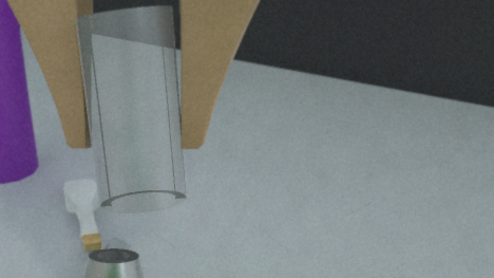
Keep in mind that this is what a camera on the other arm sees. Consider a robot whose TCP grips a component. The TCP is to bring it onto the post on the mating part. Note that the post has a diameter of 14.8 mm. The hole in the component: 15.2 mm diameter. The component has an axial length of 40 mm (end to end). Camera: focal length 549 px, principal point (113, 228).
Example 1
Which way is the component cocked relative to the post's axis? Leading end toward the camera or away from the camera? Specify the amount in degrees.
Away, 3 degrees

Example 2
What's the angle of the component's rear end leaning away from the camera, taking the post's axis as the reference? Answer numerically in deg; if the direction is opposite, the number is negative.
-3

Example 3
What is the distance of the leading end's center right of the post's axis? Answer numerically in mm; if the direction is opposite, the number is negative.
6.6

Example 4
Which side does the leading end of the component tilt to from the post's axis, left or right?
Right

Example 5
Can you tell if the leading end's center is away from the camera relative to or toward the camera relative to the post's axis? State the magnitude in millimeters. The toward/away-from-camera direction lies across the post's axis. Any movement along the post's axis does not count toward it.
Away, 3.6 mm
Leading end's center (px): (142, 200)
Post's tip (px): (113, 255)
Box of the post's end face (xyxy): [88, 248, 139, 263]
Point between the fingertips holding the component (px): (134, 147)
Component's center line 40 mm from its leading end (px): (123, 15)
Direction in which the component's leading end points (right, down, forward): [0.12, 0.95, 0.29]
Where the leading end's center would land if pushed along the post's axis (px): (142, 251)
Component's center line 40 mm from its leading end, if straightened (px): (145, 14)
